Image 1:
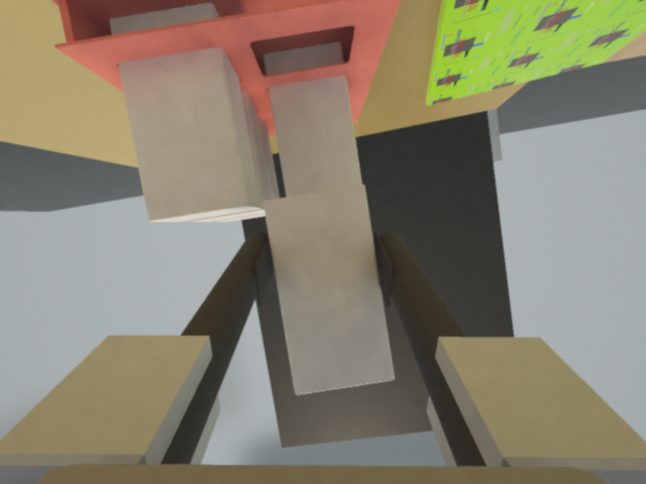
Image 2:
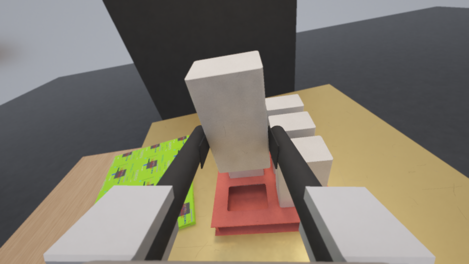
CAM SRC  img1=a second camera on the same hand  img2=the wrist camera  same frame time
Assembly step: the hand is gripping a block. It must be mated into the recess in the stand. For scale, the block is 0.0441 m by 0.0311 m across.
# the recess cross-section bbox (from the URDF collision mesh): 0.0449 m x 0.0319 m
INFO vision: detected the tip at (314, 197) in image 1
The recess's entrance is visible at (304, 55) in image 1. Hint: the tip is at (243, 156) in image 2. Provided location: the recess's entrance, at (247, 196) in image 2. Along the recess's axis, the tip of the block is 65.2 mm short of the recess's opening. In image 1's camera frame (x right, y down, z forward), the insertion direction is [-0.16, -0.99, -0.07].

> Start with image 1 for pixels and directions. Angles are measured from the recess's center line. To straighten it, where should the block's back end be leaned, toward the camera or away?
It should be leaned away from the camera.
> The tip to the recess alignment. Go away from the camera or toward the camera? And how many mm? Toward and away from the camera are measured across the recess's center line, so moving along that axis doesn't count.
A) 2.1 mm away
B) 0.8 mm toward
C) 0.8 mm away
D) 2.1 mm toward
A
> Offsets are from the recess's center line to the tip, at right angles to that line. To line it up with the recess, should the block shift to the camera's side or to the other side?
the other side
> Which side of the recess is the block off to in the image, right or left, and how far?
Left, 5.6 mm
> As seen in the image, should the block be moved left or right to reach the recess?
Right
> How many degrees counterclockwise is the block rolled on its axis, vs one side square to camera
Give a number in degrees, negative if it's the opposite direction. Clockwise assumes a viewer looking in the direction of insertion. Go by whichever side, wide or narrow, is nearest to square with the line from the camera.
1
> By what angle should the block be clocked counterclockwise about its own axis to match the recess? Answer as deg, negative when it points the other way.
-1
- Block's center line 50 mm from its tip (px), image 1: (331, 300)
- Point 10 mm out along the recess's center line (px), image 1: (308, 77)
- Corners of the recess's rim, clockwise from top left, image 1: (248, 43), (356, 26), (349, 65), (263, 79)
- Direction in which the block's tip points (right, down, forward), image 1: [-0.16, -0.99, -0.03]
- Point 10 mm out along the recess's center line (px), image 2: (246, 191)
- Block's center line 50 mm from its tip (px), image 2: (234, 111)
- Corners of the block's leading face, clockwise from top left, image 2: (221, 147), (266, 142), (270, 168), (218, 173)
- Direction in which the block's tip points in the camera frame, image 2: [0.16, 0.76, 0.63]
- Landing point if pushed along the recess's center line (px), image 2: (252, 197)
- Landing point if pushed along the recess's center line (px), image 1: (292, 55)
